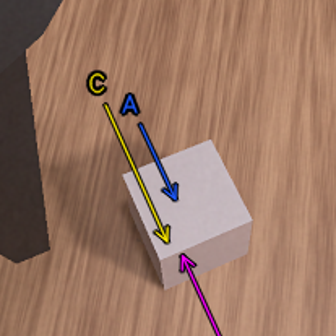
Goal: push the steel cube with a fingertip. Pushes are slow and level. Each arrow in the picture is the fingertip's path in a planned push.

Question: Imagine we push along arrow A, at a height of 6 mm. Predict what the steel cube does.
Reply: It slides along with almost no turn.
